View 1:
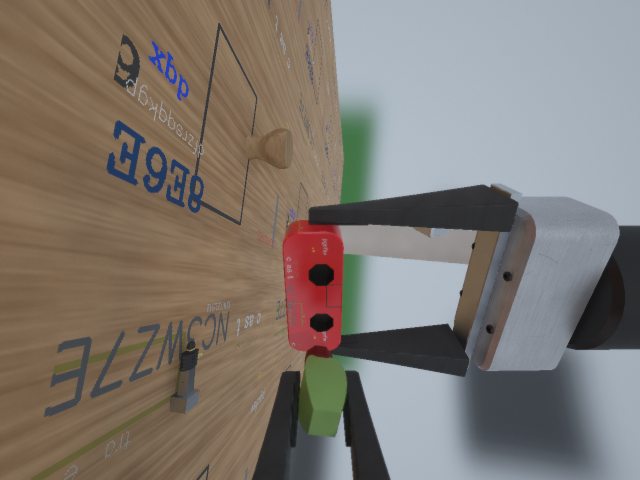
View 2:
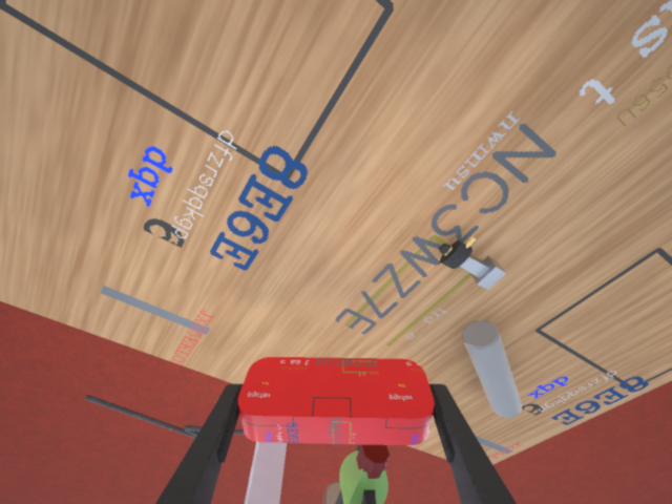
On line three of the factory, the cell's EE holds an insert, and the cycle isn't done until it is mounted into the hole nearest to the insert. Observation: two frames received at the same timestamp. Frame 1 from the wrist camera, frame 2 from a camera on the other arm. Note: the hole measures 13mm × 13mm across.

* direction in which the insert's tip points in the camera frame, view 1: [-0.06, -0.22, 0.97]
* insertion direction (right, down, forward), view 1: [-0.01, -0.43, 0.90]
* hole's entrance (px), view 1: [321, 322]
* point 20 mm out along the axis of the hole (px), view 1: [322, 350]
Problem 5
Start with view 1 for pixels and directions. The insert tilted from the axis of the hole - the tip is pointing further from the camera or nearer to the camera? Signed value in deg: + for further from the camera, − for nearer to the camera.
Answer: 13
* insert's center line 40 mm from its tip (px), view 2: [354, 502]
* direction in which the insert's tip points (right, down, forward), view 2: [0.22, -0.90, -0.38]
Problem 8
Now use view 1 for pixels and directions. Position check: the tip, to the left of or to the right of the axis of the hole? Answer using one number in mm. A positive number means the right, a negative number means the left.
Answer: -2.0
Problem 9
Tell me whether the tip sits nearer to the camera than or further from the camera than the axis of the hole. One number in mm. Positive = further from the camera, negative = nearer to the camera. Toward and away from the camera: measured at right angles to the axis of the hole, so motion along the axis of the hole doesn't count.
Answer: 1.8
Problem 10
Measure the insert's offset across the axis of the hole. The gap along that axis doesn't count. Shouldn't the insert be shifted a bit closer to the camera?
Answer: Yes
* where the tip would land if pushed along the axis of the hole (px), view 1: [318, 325]
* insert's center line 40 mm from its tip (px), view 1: [324, 422]
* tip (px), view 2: [375, 449]
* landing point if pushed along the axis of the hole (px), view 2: [378, 416]
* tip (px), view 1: [318, 356]
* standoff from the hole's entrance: 22.5 mm
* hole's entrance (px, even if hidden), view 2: [374, 420]
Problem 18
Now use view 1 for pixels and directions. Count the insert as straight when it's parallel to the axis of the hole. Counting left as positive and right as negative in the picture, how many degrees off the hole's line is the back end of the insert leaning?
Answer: -3°
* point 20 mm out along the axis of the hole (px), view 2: [372, 450]
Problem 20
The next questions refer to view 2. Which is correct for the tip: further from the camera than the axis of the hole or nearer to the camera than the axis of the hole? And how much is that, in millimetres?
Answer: further, 2.2 mm
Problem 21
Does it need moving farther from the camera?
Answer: No.
